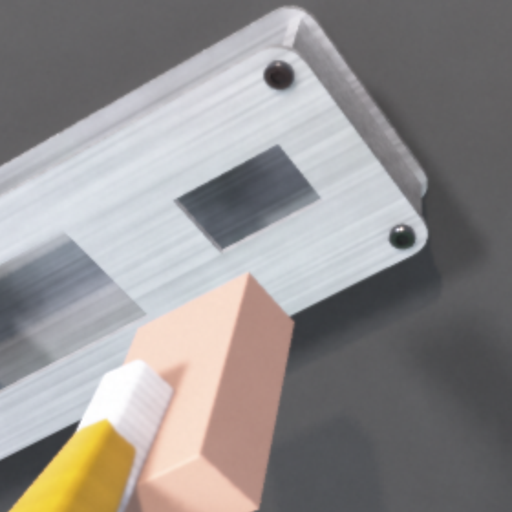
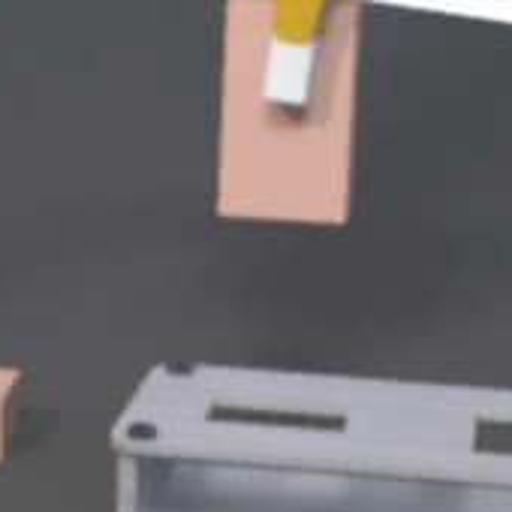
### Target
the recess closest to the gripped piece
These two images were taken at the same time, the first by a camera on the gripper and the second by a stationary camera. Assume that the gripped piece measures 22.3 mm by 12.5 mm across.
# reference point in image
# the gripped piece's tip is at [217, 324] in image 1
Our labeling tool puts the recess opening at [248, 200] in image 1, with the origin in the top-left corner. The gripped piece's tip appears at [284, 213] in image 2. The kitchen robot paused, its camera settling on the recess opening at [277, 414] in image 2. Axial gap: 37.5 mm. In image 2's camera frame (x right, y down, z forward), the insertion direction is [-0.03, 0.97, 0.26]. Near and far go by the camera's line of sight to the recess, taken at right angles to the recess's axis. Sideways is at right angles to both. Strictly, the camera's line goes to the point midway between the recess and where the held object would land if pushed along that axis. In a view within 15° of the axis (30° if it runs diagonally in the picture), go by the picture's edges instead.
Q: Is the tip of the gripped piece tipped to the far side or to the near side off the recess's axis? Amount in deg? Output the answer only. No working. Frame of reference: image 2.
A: 0°

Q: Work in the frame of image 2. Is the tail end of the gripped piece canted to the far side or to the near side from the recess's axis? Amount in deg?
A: 0°

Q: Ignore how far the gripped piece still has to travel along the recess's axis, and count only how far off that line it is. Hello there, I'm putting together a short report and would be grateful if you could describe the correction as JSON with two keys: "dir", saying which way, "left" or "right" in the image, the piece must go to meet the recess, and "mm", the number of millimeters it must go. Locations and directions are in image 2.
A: {"dir": "right", "mm": 0.6}

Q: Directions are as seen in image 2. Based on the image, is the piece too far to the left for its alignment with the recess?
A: Yes

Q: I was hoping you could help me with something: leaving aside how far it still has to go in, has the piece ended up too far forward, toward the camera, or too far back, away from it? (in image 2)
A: back

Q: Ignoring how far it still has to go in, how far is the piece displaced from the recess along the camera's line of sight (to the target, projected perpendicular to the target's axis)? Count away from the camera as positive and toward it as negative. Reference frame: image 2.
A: +0.6 mm

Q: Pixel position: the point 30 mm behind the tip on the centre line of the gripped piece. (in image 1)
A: [174, 466]

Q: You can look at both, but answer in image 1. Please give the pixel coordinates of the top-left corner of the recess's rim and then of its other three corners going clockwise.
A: [172, 200], [278, 143], [323, 201], [221, 254]

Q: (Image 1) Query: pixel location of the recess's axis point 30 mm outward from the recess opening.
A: [220, 295]

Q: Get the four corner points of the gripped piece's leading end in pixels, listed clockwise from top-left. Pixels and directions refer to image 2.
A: [228, 202], [350, 210], [343, 224], [218, 215]

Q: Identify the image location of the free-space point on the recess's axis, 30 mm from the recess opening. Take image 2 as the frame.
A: [286, 254]

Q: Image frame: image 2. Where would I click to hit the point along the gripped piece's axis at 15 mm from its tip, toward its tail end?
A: [289, 130]

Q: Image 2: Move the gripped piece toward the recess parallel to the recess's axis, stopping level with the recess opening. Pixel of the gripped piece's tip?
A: [274, 413]

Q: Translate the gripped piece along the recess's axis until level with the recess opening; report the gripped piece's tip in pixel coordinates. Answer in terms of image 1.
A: [253, 201]

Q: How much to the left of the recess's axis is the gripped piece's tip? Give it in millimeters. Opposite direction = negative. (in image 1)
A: -0.9

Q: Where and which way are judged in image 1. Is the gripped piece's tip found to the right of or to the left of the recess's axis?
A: right
